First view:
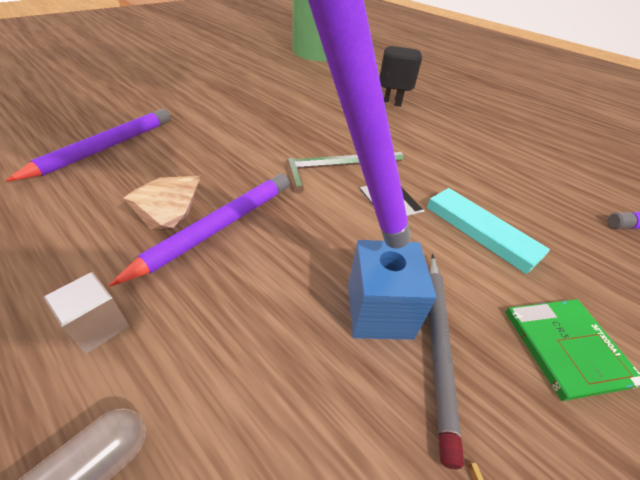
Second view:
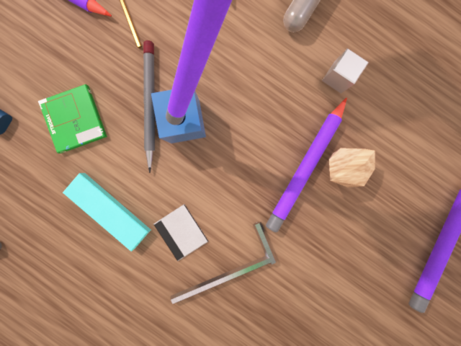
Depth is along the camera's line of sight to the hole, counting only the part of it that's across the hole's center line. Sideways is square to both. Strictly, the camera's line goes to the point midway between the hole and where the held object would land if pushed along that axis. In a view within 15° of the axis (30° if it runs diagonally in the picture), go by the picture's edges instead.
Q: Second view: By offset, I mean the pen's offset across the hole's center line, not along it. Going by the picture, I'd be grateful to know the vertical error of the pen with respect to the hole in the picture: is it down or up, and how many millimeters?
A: Down, 3 mm
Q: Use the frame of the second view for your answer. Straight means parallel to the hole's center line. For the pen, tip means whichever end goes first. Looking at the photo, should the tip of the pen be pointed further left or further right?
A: It should be pointed further right.
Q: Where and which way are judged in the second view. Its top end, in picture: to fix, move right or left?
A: left
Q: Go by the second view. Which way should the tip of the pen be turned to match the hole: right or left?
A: Right
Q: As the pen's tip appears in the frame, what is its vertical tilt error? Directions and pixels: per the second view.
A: Tip tilted down
